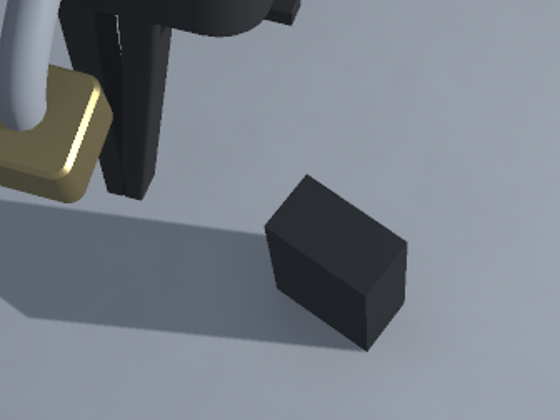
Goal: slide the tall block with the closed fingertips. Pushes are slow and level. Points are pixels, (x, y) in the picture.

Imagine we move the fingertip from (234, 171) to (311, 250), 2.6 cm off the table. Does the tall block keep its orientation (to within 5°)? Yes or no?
Yes
